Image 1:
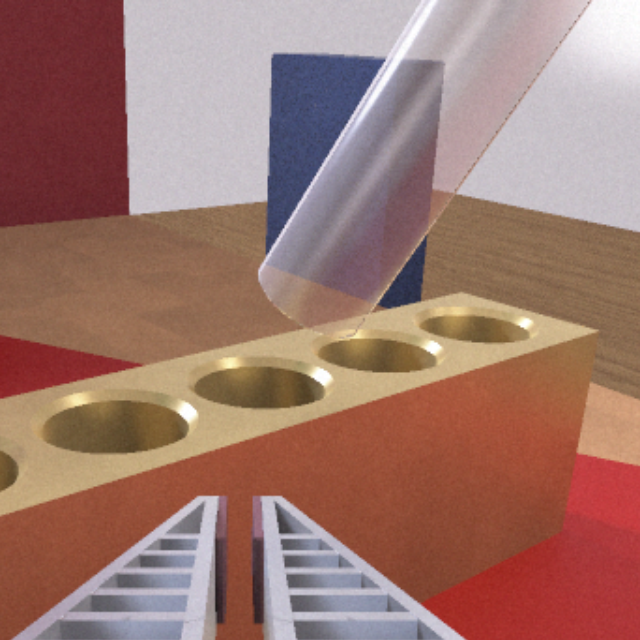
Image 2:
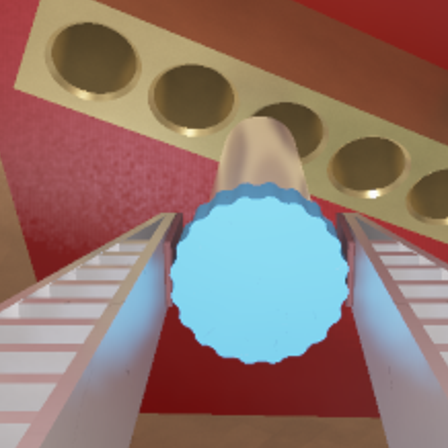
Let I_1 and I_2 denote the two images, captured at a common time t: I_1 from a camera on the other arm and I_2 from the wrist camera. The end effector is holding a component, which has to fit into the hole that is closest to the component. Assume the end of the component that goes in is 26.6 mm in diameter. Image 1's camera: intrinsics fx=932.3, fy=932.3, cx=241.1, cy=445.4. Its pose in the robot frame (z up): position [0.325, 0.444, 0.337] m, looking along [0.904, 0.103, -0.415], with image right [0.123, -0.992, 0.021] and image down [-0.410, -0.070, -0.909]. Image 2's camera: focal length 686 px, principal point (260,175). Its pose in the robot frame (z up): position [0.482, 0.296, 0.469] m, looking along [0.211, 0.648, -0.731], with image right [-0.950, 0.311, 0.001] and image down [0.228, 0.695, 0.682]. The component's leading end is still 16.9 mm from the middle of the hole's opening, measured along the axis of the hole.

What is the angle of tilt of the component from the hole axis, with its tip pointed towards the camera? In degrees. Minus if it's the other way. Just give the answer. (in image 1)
-12

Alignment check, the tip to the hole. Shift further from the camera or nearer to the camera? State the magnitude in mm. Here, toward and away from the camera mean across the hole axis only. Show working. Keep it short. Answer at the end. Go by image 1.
Image 1: tip at (306,303), hole at (260,380)
Image 2: tip at (260,151), hole at (285,136)
Let g be the gap along the axis, d the offset away from image 1's camera, and s the offset to the right in image 1
s ≈ 9.9 mm
In image 1 it looks 18.1 mm out along the axis: 0.94 g + 0.35 d - 0.01 s = 18.1
In image 2 it looks -9.4 mm across the axis (right is positive): -0.95 d - 0.32 s = -9.4
Solving: g = 16.9 mm, d = 6.6 mm
=> nearer, 6.6 mm
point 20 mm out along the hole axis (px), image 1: (262,296)
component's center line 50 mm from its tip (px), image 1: (434,109)
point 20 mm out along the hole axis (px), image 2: (286,170)
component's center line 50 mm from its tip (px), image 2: (260,183)
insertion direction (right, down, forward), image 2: [0.00, -0.68, 0.73]
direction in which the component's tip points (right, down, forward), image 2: [0.00, -0.22, 0.97]
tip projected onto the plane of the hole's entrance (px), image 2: (260,123)
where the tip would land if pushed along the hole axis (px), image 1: (303,372)
